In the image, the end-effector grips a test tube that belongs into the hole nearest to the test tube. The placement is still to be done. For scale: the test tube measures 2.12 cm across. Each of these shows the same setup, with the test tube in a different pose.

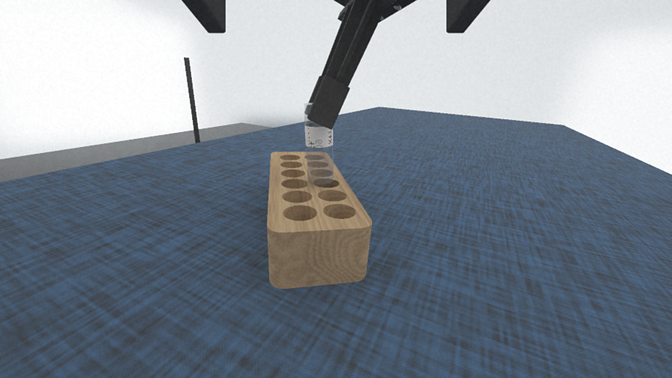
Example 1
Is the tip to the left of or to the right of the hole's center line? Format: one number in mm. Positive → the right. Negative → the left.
-5

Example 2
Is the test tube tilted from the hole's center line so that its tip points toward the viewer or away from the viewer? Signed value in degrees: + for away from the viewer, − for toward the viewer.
0
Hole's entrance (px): [326, 182]
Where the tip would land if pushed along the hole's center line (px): [320, 183]

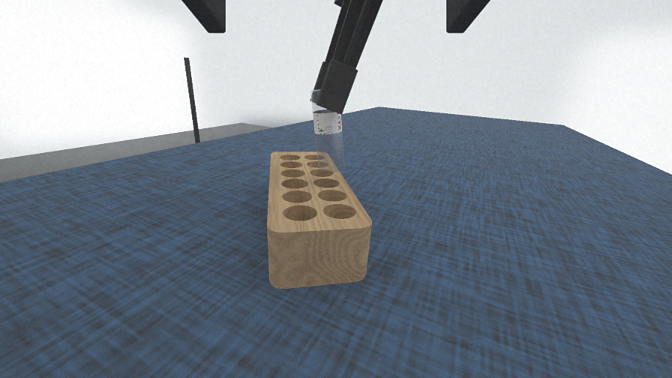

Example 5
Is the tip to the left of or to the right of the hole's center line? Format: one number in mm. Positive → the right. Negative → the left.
4

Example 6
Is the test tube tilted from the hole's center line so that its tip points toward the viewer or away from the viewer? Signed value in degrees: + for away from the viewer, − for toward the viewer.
1
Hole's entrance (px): [326, 182]
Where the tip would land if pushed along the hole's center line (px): [331, 183]

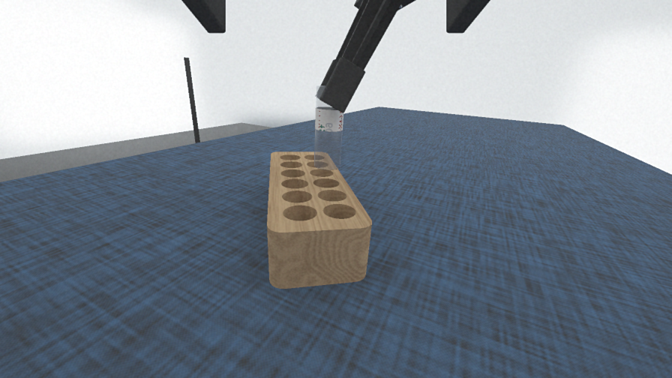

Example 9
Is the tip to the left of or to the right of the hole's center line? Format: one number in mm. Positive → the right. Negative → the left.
0

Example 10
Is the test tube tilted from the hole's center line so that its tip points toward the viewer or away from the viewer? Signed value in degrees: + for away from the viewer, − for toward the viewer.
0
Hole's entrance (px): [326, 182]
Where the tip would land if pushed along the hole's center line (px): [326, 182]

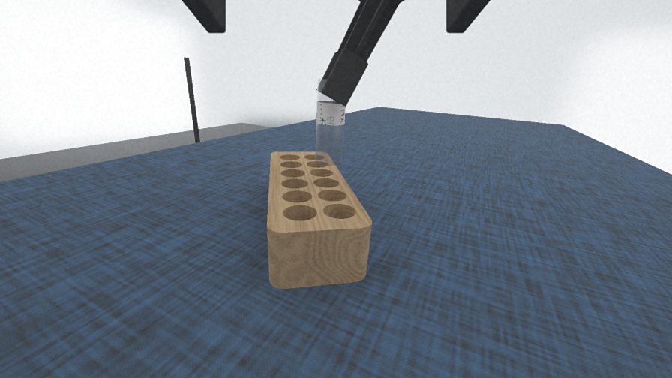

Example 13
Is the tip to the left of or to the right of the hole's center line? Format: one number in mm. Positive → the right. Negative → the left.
1

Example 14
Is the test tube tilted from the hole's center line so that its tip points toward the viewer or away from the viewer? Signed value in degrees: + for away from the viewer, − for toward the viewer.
0
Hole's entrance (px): [326, 182]
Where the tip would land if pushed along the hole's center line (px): [327, 184]

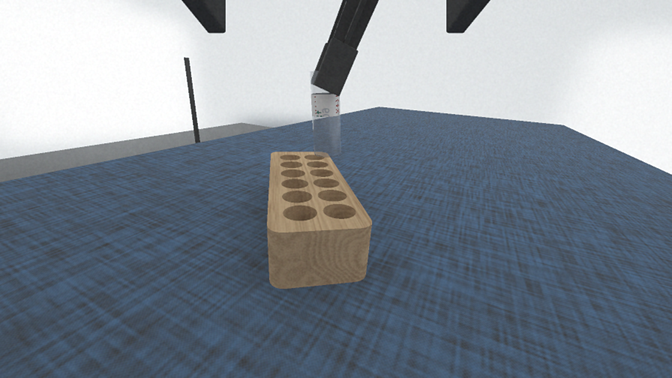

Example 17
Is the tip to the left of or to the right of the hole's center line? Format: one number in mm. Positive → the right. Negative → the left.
0

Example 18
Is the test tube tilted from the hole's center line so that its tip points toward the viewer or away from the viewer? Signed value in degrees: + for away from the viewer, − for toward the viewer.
1
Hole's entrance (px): [326, 182]
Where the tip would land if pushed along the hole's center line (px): [326, 182]
